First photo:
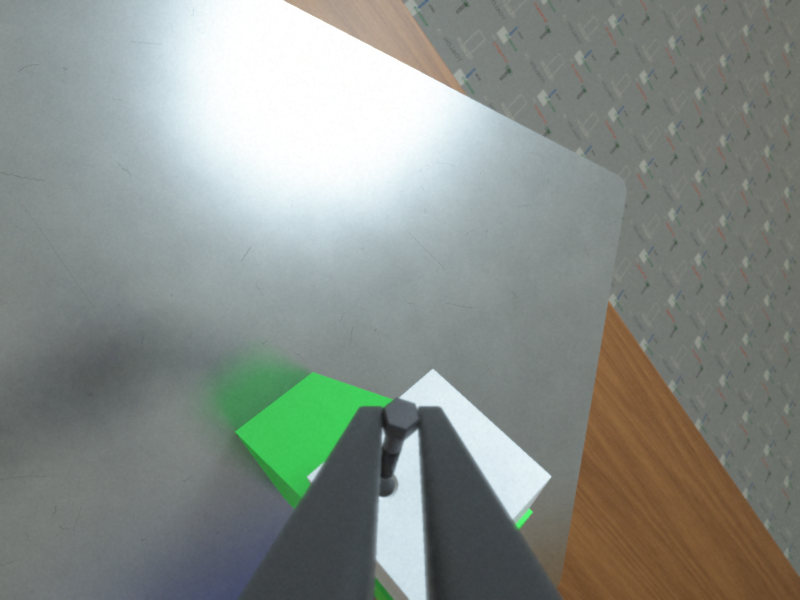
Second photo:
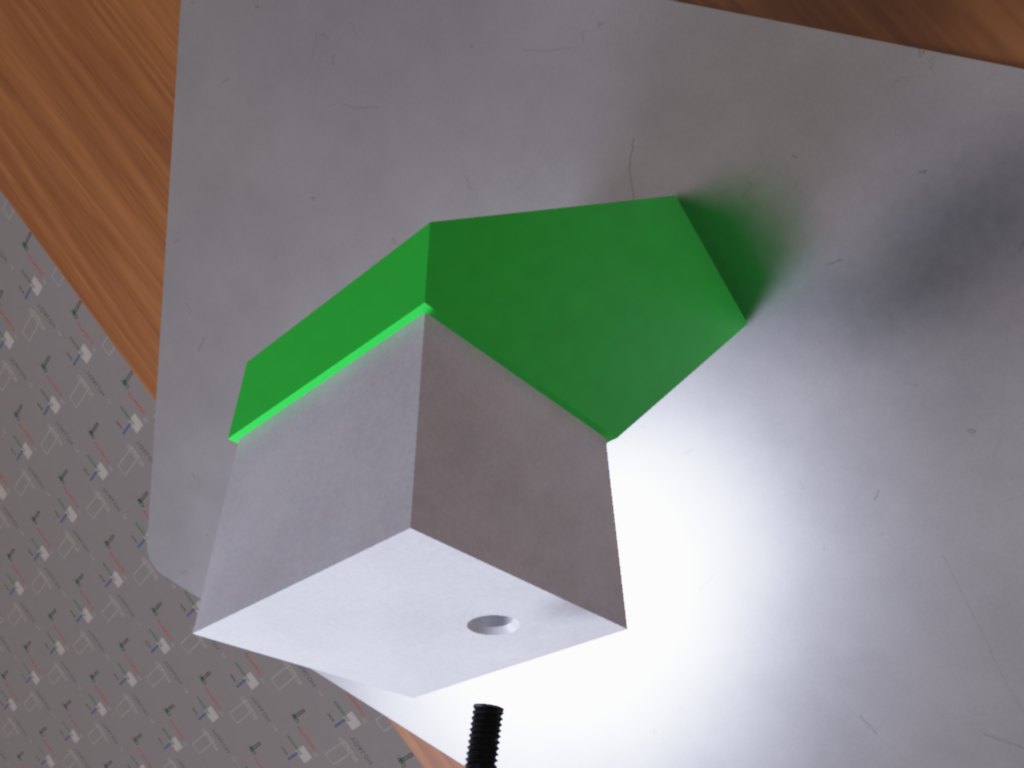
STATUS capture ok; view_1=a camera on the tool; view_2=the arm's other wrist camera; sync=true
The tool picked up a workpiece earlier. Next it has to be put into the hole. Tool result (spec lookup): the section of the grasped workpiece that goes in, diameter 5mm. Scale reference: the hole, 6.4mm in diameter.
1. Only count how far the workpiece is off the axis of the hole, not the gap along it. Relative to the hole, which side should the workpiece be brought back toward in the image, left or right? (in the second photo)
Right

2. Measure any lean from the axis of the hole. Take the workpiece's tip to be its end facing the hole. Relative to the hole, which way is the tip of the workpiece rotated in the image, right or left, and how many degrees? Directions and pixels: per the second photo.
Right, 8 degrees

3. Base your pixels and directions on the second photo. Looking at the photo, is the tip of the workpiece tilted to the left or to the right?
To the right.

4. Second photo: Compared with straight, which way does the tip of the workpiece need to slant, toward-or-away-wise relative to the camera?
Away from the camera

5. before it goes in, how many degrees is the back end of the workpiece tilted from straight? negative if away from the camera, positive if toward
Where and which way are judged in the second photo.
-6°

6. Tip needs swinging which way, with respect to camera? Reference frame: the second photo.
Away from the camera.
